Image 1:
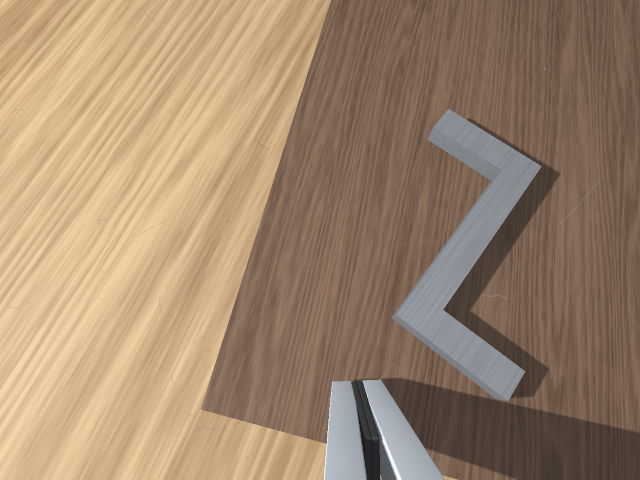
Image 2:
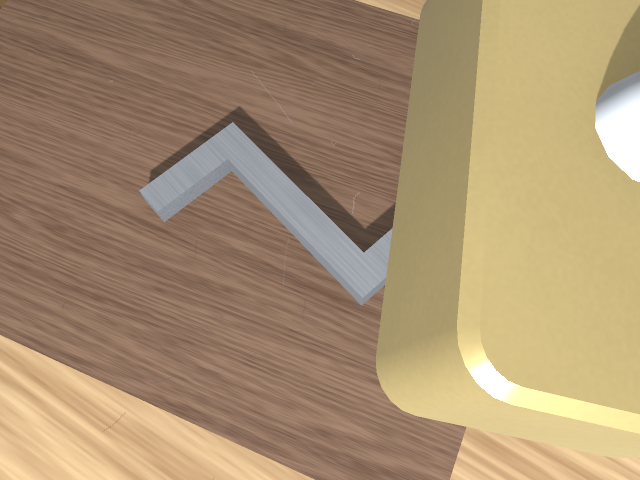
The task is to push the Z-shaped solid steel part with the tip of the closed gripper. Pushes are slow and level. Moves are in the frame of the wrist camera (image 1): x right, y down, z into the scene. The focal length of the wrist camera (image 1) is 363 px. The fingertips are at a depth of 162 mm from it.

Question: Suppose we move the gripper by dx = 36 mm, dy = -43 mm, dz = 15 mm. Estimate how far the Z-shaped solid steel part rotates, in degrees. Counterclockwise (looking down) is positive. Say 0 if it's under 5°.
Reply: 0

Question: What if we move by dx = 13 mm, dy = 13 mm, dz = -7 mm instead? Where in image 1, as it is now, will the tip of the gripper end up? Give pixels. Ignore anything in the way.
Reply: (389, 436)
